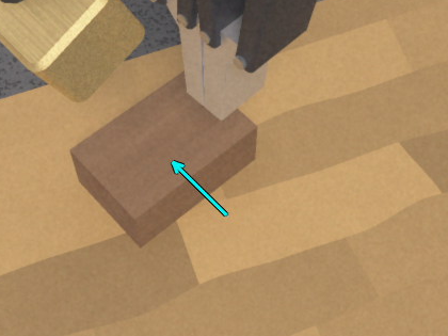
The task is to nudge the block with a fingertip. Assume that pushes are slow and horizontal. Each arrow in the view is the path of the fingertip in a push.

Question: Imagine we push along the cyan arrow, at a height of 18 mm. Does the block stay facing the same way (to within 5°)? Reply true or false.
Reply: true
